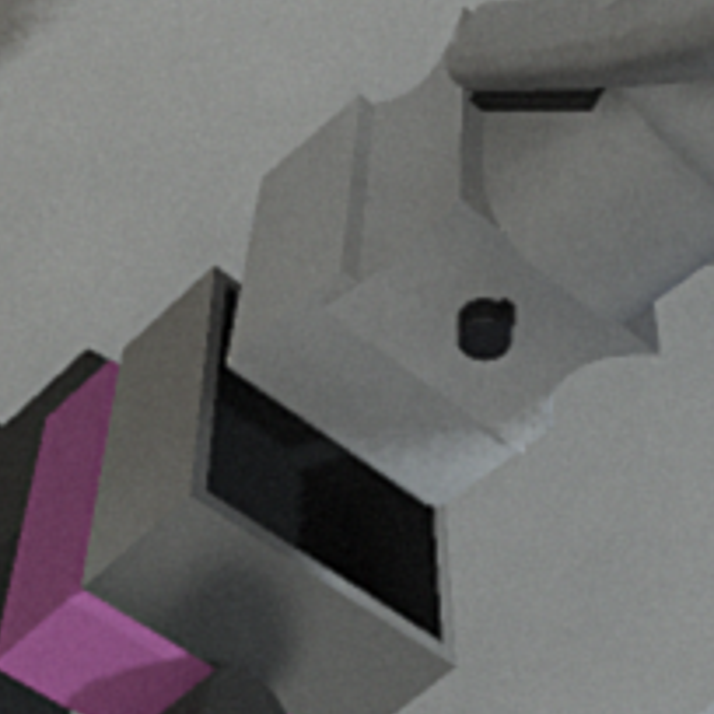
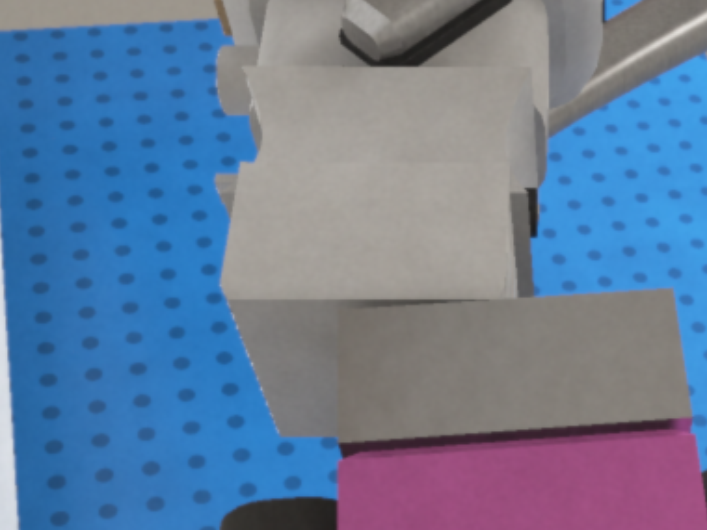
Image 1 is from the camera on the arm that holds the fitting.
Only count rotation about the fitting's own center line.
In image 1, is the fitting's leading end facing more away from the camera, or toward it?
away
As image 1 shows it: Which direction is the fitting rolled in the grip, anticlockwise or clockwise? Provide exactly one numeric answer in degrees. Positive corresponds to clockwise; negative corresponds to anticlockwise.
1
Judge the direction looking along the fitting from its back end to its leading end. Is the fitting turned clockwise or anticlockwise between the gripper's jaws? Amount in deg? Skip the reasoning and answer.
1° clockwise
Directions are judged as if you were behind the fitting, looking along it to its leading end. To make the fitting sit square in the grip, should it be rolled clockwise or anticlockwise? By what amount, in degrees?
1° anticlockwise
